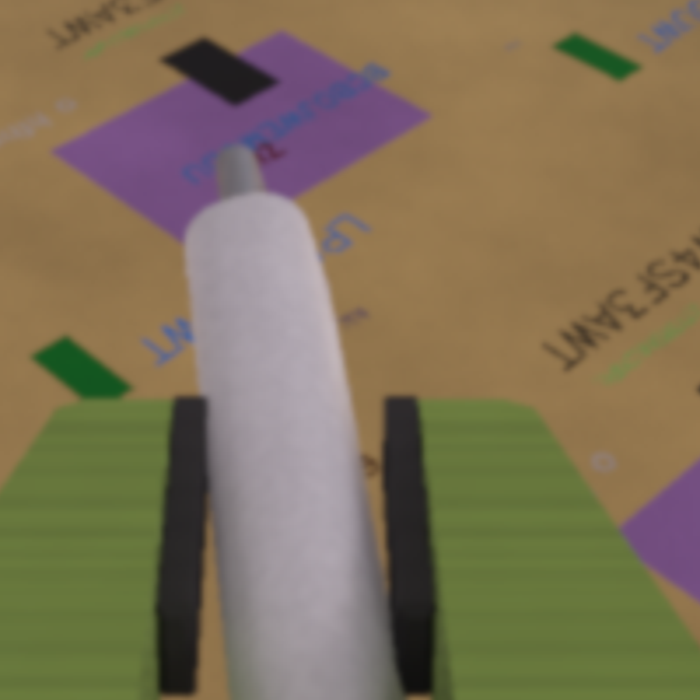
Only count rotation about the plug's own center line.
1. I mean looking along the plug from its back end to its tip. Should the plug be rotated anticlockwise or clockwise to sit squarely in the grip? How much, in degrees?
clockwise, 14°

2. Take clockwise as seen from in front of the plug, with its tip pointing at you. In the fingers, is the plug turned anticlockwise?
no

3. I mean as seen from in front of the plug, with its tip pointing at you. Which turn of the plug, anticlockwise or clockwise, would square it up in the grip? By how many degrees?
anticlockwise, 14°
